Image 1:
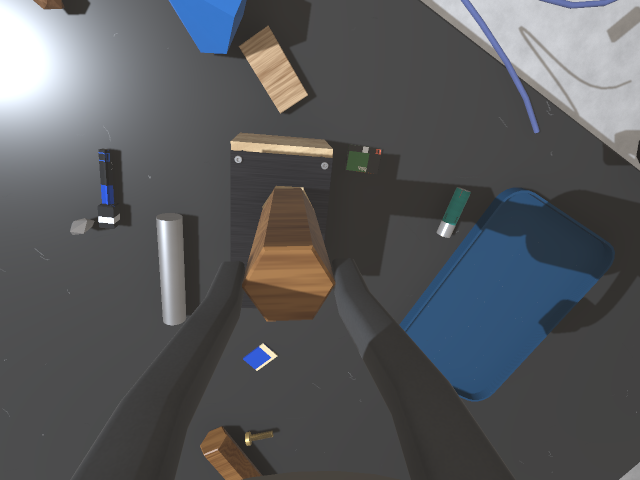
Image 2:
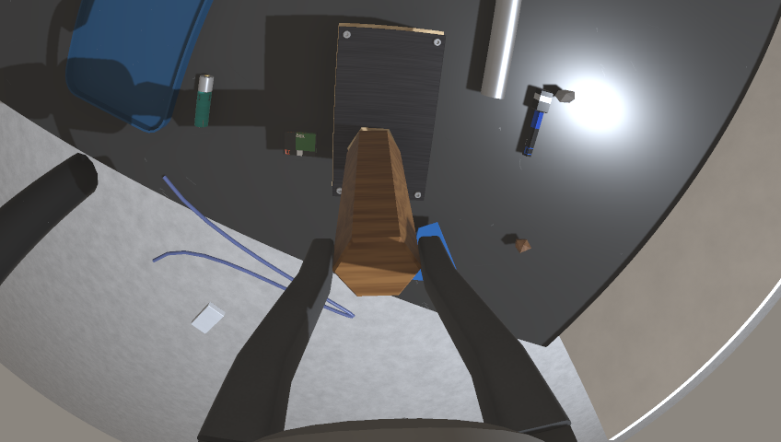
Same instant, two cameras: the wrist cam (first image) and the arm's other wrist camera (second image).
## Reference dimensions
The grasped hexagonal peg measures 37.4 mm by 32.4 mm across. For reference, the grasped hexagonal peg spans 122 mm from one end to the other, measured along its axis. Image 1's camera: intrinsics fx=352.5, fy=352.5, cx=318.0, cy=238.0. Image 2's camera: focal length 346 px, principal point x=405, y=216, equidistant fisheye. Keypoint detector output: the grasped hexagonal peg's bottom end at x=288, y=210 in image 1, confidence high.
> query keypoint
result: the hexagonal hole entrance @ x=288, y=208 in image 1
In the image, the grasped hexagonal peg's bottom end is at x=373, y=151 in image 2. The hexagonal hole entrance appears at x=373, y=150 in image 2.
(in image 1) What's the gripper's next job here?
Swing the grasped hexagonal peg's tail end 3.7° further from the camera, pivoting on its tip. Twist it 4.5° clockwise, as seen from its tail end. Then slide it straight in.
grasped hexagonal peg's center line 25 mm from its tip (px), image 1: x=288, y=219
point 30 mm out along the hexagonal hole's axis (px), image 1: x=288, y=222
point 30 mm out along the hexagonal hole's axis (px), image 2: x=373, y=165
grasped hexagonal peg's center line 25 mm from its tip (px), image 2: x=373, y=166
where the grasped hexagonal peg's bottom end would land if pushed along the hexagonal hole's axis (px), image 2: x=373, y=150
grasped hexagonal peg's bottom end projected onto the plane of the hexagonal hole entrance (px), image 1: x=288, y=209
